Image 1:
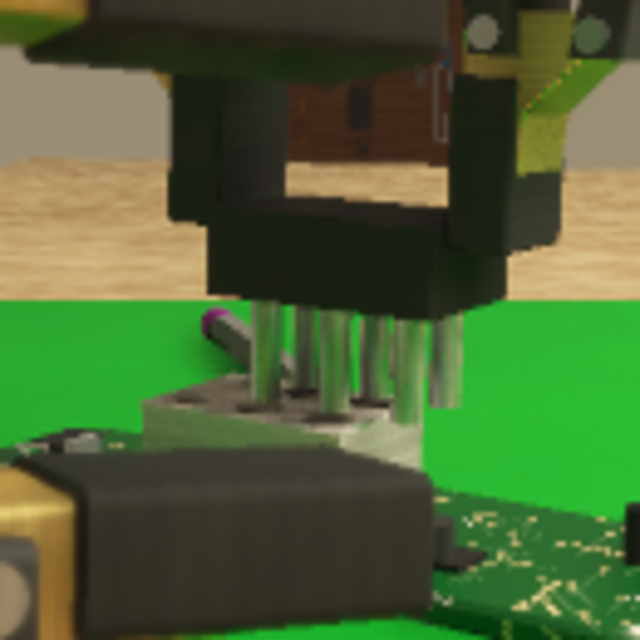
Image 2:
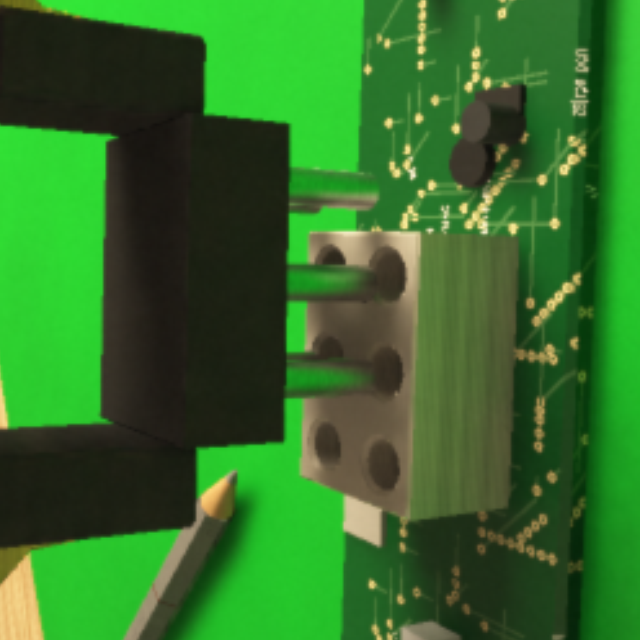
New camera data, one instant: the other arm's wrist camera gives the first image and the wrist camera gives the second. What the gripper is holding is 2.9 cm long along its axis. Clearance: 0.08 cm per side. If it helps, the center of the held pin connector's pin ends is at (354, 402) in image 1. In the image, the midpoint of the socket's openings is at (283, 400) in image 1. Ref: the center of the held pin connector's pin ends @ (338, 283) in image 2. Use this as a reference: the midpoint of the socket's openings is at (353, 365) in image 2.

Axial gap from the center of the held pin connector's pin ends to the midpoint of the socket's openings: 0.4 mm
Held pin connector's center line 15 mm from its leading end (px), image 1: (357, 303)
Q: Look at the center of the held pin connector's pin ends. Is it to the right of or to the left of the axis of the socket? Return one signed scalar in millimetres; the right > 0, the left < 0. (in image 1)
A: 10.7
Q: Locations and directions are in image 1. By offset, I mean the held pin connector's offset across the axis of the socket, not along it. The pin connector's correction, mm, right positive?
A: -10.7 mm
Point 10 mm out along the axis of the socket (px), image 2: (290, 367)
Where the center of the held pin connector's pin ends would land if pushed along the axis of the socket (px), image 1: (354, 405)
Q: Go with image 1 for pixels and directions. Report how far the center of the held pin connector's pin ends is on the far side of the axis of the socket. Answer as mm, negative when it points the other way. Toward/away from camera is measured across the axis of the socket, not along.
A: -3.1
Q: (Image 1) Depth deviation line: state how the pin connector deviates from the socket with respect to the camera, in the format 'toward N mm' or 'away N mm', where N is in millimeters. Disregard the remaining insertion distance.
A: toward 3.1 mm
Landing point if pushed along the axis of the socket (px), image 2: (341, 283)
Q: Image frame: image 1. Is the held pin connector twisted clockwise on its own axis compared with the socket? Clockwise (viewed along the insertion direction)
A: No
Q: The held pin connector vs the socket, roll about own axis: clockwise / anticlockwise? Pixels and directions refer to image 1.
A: Anticlockwise
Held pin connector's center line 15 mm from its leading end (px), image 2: (241, 281)
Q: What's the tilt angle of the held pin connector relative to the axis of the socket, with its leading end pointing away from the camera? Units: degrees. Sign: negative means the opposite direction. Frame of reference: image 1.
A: -0.7
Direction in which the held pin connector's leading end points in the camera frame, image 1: [-0.04, 0.99, 0.12]
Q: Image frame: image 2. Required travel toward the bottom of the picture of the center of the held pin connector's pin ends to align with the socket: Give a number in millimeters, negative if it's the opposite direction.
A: 10.9
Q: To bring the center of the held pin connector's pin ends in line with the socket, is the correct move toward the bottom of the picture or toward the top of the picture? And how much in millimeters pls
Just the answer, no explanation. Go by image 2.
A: 10.9 mm down
